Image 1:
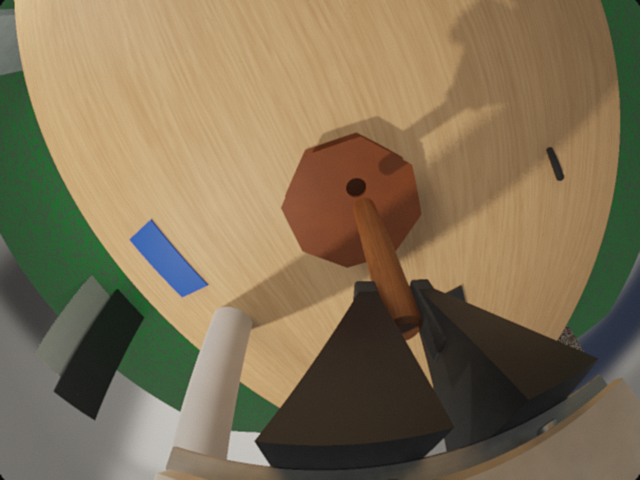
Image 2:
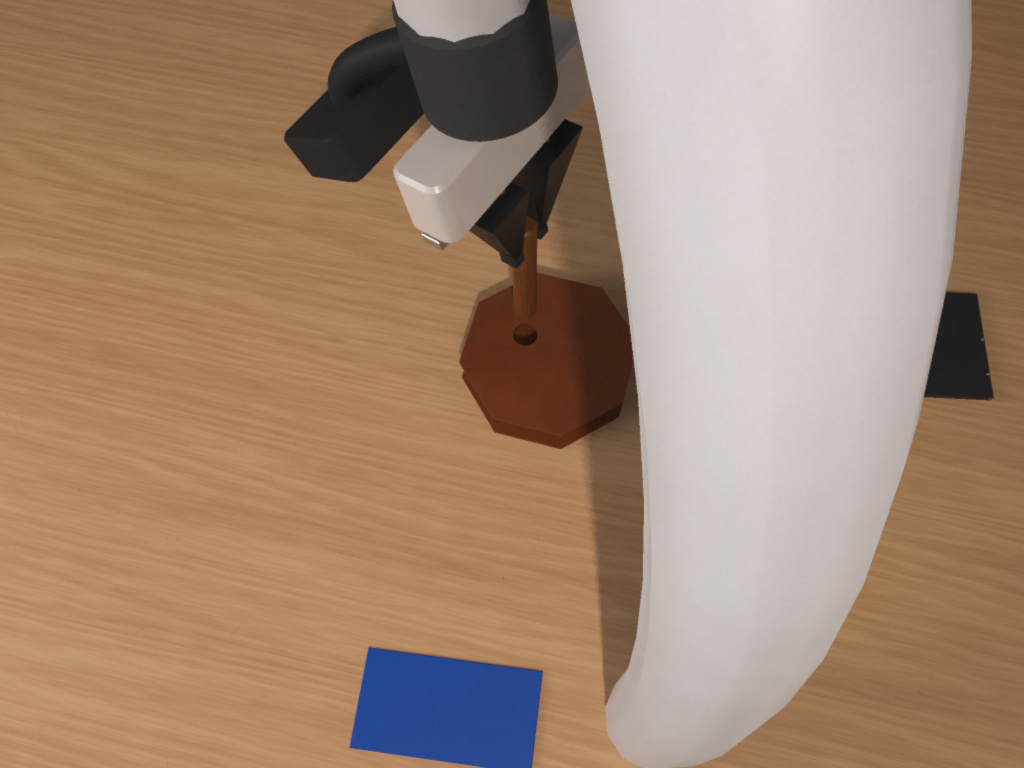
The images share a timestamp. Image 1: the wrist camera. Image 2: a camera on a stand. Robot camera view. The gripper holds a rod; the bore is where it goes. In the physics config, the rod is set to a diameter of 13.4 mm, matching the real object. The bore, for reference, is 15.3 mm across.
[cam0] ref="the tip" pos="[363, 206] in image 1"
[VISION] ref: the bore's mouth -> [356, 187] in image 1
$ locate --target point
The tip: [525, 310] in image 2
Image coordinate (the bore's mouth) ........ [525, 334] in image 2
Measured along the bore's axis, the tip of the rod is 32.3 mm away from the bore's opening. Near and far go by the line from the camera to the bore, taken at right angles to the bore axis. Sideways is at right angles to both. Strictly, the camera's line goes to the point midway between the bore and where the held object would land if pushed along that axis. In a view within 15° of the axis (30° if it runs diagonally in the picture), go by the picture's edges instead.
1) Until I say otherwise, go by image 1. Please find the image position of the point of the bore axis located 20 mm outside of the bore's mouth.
[360, 198]
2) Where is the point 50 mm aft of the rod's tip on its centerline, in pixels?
[380, 255]
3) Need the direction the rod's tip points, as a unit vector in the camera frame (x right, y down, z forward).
[0.00, -0.54, 0.84]
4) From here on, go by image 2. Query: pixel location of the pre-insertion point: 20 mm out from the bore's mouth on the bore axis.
[525, 319]
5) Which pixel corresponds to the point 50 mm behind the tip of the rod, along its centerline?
[524, 266]
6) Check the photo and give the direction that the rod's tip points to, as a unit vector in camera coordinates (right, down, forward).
[0.02, 0.39, 0.92]
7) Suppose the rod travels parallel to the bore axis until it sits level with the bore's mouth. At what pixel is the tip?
[525, 334]
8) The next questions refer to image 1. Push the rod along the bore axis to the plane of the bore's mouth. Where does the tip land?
[356, 188]
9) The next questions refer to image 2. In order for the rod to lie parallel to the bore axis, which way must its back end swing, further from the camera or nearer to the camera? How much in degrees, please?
0 degrees
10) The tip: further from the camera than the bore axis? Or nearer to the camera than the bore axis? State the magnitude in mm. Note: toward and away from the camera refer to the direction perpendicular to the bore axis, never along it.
further, 0.1 mm
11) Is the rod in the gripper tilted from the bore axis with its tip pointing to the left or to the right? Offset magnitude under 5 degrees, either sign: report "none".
none
